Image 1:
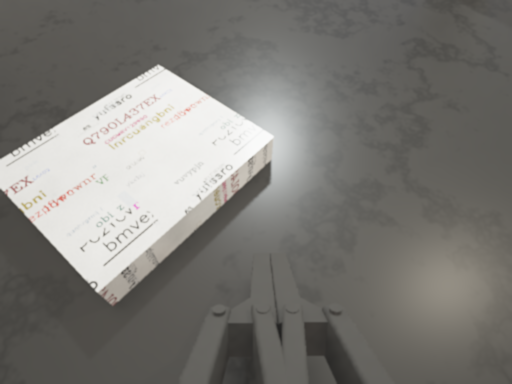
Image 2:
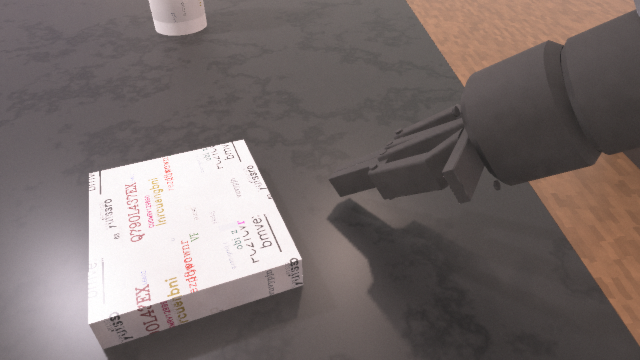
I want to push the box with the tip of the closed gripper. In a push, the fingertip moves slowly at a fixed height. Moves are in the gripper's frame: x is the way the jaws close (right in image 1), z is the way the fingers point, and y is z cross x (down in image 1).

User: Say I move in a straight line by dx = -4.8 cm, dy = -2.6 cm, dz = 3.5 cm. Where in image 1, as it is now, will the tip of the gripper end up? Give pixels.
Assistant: (178, 191)

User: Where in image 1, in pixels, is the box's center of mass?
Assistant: (140, 163)

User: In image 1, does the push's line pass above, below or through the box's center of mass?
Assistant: Through it

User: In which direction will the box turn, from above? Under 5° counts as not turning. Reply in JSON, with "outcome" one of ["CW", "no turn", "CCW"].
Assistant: {"outcome": "no turn"}

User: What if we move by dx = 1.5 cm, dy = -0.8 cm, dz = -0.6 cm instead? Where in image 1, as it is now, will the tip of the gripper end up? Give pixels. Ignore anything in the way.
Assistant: (302, 258)

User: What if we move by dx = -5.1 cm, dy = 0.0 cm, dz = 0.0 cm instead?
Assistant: (161, 267)

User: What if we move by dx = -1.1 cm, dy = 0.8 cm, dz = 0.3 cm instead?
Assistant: (246, 277)
